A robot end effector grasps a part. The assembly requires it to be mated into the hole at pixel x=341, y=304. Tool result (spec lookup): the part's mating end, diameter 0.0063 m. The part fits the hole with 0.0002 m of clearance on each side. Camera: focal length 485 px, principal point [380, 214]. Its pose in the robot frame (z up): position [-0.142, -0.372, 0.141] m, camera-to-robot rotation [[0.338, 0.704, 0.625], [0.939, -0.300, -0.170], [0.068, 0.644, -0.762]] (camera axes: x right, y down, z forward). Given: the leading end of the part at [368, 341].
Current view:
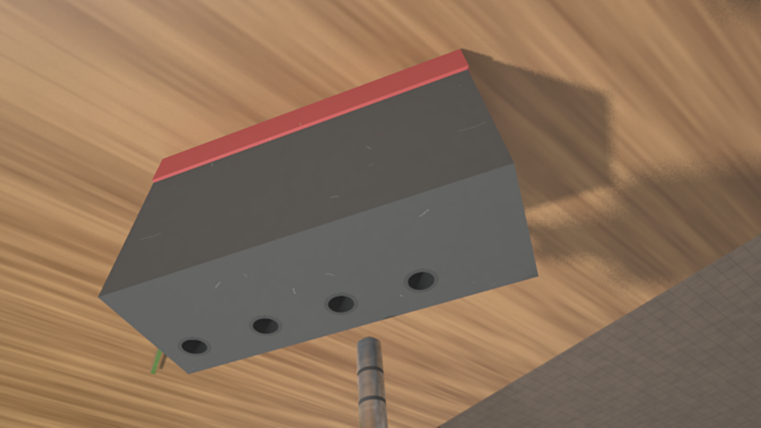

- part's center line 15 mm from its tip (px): [371, 396]
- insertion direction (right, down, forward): [-0.07, -0.64, 0.76]
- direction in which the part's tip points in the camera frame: [-0.07, -0.64, 0.76]
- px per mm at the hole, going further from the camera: 2.5
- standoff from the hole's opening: 7.4 mm
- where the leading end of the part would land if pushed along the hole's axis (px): [367, 318]
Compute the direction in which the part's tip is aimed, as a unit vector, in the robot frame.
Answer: [0.00, 0.00, -1.00]
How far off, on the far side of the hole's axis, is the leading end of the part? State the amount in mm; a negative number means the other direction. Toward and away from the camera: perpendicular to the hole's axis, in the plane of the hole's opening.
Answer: +6.4
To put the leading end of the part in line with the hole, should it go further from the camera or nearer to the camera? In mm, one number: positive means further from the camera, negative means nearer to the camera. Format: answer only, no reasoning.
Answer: -6.4
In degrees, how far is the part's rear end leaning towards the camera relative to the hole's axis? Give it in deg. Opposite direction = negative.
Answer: 0
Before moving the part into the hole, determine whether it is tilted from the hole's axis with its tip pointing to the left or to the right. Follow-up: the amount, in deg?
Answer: 0°
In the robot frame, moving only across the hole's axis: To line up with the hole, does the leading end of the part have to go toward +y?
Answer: no
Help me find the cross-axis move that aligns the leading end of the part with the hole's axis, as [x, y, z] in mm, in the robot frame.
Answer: [-8.3, -4.1, 0.0]
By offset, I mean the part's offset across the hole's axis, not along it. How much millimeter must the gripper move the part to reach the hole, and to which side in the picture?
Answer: 6.7 mm to the left
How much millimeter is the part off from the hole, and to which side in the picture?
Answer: 6.7 mm to the right
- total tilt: 0°
